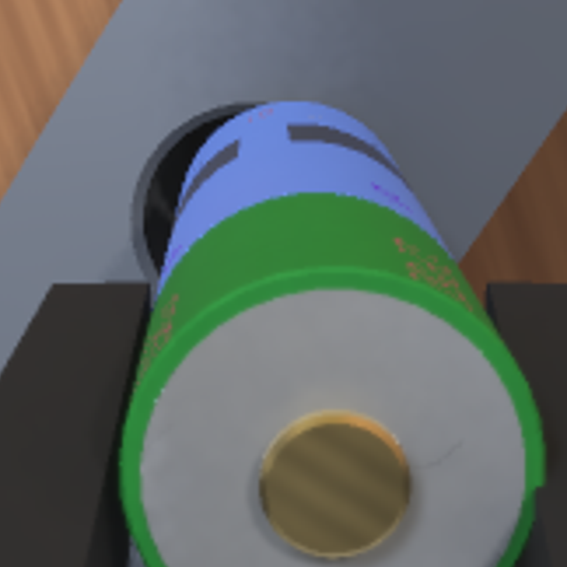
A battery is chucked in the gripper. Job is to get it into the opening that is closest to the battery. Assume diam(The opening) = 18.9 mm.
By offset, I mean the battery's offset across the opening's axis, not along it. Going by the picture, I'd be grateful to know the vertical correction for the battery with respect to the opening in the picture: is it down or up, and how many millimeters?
Down, 1.9 mm

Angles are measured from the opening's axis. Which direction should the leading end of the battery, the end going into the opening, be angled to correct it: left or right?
right

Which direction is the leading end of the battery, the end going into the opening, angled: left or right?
left

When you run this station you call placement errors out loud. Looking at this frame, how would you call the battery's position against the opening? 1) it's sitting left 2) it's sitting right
2

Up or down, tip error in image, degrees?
Down 4°

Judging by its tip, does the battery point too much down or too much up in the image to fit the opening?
down
